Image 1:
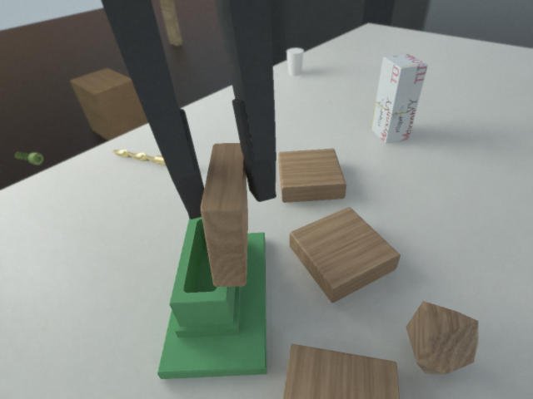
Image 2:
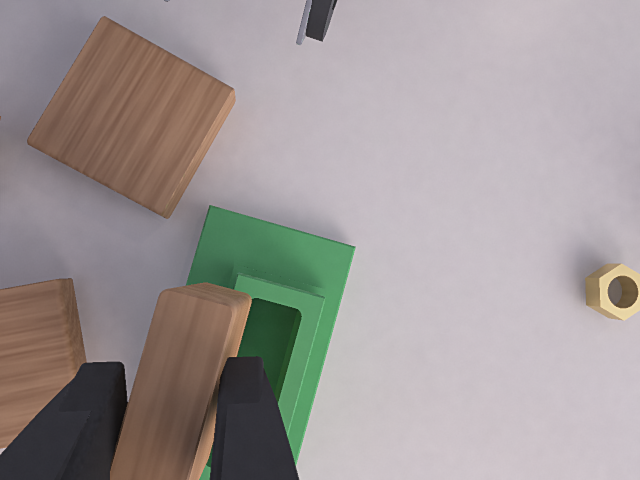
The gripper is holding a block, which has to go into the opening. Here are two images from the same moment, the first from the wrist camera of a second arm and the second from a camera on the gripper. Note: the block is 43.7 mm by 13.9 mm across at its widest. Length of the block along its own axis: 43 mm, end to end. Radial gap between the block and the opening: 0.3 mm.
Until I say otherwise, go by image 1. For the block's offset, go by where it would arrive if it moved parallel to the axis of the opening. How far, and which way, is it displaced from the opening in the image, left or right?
12.5 mm right

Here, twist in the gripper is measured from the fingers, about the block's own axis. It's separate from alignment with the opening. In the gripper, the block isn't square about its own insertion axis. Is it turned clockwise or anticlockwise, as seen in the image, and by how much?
clockwise, 16°

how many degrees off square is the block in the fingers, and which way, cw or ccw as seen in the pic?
16° cw

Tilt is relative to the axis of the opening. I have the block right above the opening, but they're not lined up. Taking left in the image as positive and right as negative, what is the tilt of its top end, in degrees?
-4°

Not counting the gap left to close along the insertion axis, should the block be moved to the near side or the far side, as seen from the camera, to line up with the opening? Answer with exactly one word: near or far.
far

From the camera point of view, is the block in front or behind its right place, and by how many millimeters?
In front, 4.4 mm
